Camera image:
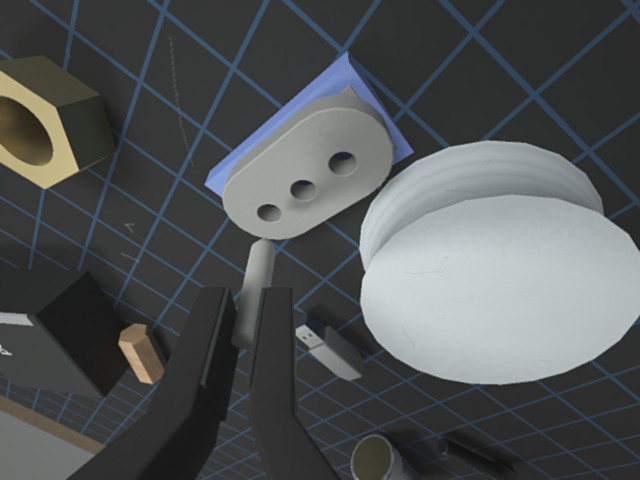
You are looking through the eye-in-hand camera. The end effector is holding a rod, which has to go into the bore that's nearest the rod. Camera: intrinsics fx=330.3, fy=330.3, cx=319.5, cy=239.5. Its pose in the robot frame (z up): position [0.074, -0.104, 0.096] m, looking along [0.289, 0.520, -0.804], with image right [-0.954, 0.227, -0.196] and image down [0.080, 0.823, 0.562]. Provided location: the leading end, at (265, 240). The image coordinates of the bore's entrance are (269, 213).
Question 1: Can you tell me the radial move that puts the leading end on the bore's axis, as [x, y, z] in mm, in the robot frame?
[-0.6, -1.2, 0.2]

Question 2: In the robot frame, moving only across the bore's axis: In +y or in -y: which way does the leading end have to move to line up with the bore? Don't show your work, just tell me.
-y

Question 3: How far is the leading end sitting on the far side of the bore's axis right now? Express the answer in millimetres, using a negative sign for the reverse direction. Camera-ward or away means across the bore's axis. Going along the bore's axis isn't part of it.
1

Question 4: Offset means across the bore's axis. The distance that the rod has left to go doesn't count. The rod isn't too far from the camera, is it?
Yes, it is.

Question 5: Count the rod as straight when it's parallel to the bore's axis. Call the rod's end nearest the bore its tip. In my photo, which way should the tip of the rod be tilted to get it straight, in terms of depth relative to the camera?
Toward the camera

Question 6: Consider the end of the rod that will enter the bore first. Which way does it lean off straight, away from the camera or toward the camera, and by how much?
Away from the camera, 5°

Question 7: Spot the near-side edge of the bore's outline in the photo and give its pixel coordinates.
(271, 204)

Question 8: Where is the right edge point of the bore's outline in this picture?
(281, 215)

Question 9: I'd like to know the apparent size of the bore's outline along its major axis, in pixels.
25 px

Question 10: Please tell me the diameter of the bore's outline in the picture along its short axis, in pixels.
17 px

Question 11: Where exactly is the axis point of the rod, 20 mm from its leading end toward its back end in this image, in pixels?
(255, 294)

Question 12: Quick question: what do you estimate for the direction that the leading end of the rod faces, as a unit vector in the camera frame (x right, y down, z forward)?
[0.00, -0.68, 0.74]

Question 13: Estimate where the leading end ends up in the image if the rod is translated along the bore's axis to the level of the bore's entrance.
(269, 216)

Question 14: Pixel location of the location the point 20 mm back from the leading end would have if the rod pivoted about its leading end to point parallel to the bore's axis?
(254, 298)
